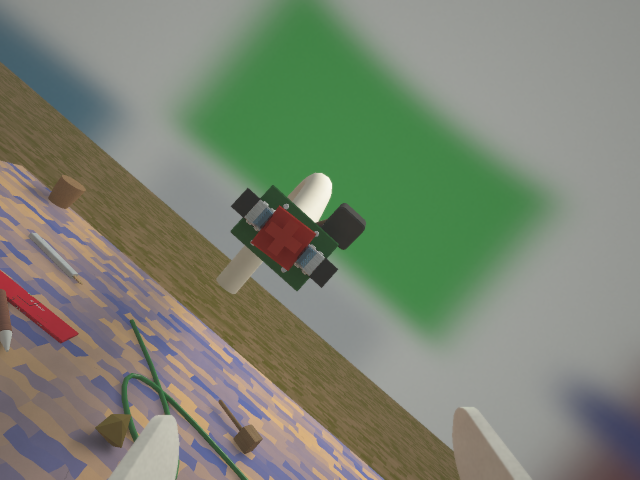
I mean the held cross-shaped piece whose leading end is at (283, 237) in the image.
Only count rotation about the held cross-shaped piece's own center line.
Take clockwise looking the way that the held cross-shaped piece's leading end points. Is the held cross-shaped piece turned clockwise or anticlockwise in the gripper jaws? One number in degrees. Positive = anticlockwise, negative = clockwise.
-5

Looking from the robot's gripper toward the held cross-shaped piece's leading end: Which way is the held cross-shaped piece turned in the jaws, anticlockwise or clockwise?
Clockwise
